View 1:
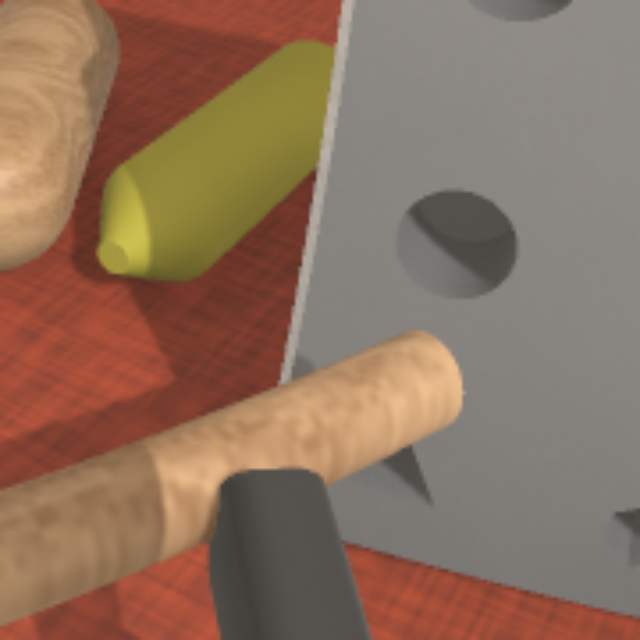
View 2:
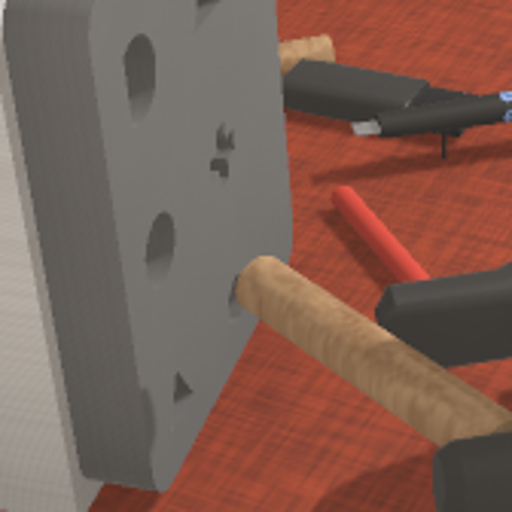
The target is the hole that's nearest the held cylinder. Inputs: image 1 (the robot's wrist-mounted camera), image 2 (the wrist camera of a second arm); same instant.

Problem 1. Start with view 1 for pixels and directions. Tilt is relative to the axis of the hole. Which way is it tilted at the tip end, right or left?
right

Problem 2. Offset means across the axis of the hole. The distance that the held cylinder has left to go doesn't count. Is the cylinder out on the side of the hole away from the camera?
Yes

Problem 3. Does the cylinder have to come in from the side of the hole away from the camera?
Yes
